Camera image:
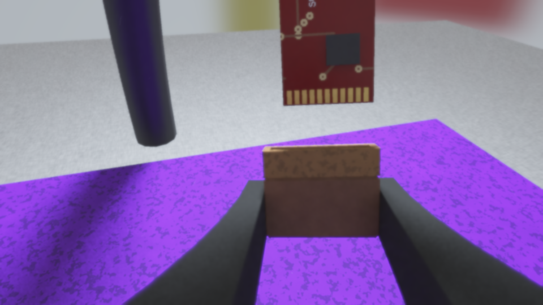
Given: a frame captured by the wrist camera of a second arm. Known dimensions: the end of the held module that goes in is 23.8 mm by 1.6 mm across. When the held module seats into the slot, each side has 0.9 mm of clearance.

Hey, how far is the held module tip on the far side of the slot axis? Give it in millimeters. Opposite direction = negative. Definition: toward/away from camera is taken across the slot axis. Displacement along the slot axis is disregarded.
4.9
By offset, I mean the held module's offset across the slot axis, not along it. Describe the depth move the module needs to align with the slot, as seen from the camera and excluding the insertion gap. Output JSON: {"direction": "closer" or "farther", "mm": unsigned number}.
{"direction": "closer", "mm": 4.9}
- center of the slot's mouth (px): [319, 147]
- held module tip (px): [327, 104]
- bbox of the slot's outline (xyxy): [269, 144, 371, 149]
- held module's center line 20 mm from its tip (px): [326, 25]
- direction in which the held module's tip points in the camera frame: [0.04, 0.98, 0.18]
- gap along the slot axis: 10.7 mm
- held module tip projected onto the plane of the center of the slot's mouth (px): [328, 143]
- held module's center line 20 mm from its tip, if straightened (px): [326, 25]
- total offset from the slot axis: 5.4 mm
